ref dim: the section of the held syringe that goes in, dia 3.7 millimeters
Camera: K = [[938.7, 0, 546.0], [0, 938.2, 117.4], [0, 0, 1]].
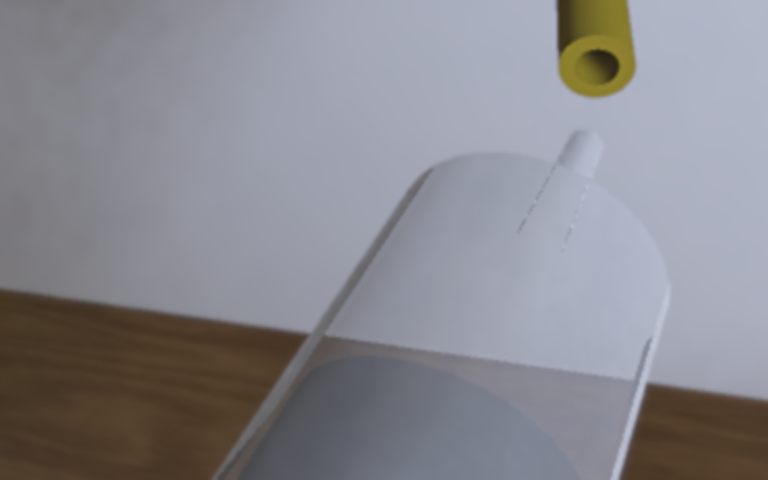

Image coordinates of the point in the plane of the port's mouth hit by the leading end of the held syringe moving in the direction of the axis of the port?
(581, 62)
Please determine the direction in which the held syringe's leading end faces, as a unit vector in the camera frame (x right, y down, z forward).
[0.31, -0.56, 0.77]
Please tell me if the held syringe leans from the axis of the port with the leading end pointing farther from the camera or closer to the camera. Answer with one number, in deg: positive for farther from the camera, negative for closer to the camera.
+5.1
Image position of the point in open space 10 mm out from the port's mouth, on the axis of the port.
(602, 136)
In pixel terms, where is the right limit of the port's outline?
(619, 65)
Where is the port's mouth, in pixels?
(597, 67)
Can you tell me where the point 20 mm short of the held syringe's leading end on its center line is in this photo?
(506, 313)
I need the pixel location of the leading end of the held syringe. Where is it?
(586, 143)
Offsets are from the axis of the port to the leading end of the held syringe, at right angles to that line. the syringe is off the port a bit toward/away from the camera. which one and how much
toward, 0.7 mm
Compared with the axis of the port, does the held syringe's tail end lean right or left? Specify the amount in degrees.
17.9° left
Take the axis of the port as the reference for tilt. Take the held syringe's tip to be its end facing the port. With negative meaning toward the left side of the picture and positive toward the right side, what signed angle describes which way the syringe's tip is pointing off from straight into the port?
+17.9°
